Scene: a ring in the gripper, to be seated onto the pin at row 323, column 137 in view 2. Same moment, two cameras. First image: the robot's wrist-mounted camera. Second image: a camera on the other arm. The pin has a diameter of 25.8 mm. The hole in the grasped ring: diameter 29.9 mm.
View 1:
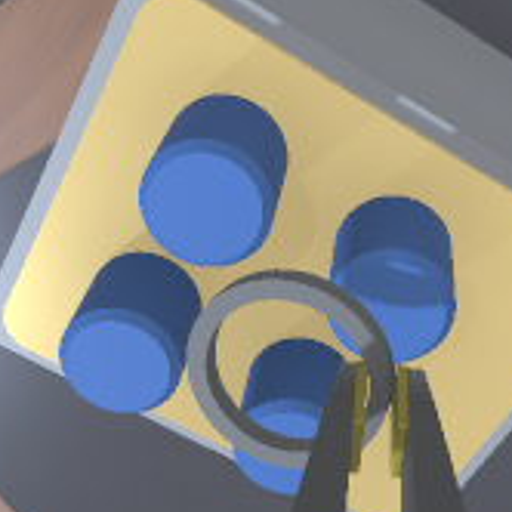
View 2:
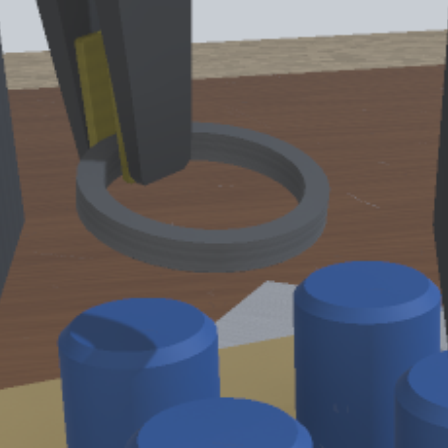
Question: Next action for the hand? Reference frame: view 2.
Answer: Swing the ring's back end 6° left and 11° to the far side, pivoting on its leading end. Shift the ring 11.1 mm left and 12.8 mm to the far side. Then push it straight on.
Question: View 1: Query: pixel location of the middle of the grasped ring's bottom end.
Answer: (294, 366)
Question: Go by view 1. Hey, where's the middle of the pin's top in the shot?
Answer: (390, 313)
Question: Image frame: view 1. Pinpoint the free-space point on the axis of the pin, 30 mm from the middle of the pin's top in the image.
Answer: (387, 395)
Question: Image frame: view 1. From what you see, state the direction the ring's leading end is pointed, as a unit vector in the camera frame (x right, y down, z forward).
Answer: [0.26, -0.50, 0.83]
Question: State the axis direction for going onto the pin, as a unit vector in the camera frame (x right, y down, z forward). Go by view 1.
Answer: [0.06, -0.57, 0.82]
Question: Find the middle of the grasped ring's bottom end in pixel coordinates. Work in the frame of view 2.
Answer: (202, 207)
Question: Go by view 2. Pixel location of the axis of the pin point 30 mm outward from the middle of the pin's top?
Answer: (125, 146)
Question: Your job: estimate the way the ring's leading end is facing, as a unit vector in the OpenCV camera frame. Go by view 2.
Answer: [-0.12, 0.86, 0.50]
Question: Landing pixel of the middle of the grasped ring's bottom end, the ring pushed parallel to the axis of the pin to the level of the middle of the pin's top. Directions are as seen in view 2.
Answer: (209, 351)
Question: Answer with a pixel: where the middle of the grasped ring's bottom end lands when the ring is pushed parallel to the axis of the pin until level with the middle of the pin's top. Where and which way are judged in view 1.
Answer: (305, 303)
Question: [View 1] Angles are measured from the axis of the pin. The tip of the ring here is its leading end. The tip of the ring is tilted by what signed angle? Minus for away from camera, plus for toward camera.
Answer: -3°
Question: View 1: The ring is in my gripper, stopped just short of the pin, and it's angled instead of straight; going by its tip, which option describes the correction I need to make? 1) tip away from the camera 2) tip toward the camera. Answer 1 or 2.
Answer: 2
